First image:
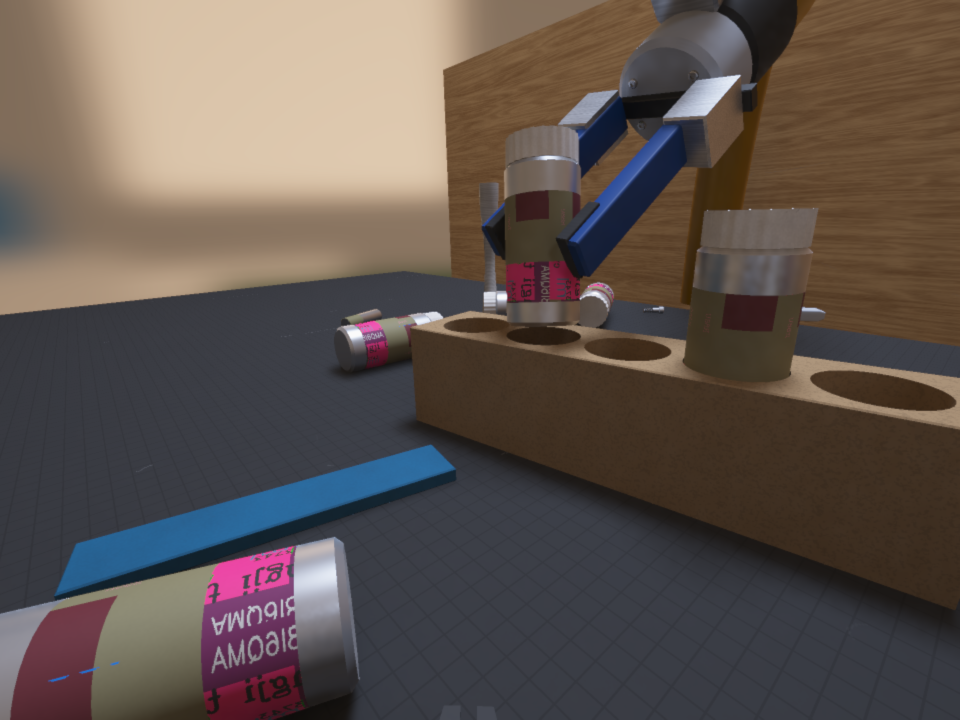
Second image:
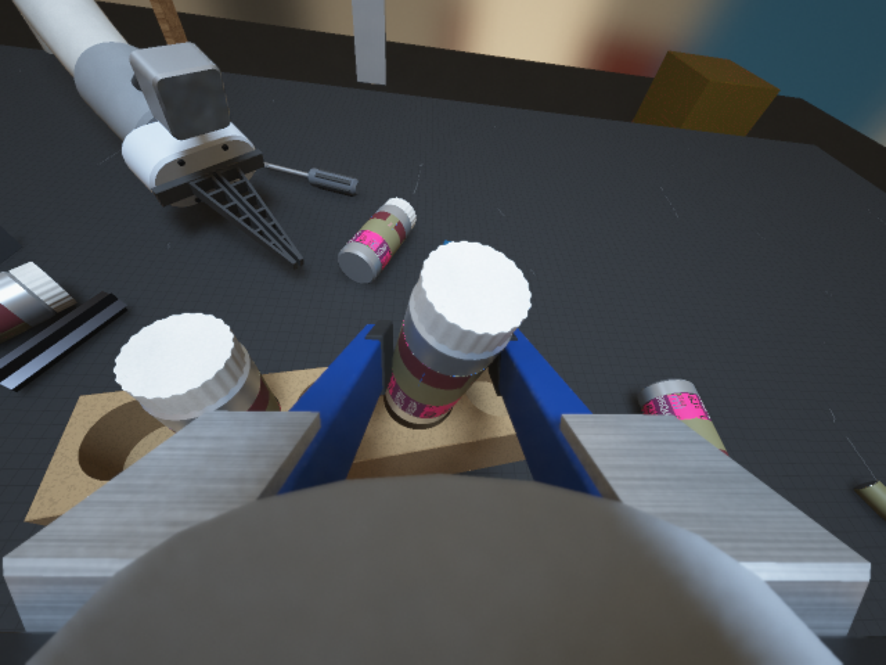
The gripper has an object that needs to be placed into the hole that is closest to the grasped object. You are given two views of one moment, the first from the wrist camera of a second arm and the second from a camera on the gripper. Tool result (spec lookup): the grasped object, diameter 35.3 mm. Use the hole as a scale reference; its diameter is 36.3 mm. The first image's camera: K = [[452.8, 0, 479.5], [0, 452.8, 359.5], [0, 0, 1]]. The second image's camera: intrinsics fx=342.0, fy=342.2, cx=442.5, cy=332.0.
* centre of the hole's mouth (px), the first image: [543, 335]
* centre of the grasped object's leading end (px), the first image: [543, 324]
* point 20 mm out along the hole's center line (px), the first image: [544, 294]
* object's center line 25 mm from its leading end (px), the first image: [542, 272]
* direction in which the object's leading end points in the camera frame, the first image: [0.03, 0.99, 0.13]
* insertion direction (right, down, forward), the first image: [0.02, 0.95, 0.30]
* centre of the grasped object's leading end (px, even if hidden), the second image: [420, 389]
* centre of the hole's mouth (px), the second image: [419, 395]
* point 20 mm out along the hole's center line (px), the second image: [422, 375]
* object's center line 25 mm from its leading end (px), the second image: [431, 369]
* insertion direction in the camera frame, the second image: [-0.11, 0.60, 0.79]
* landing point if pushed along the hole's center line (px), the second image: [419, 394]
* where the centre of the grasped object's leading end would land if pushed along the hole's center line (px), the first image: [542, 335]

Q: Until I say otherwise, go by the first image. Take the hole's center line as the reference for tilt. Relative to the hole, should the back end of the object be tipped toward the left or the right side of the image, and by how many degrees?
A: Toward the right side, 2 degrees

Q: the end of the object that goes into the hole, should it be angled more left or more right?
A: left

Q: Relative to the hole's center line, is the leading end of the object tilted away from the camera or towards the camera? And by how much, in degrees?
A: 10° towards

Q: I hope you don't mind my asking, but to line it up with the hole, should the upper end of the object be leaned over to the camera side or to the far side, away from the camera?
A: Camera side

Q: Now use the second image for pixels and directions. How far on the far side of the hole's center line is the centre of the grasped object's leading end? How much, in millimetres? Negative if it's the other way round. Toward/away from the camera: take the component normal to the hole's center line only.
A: +0.3
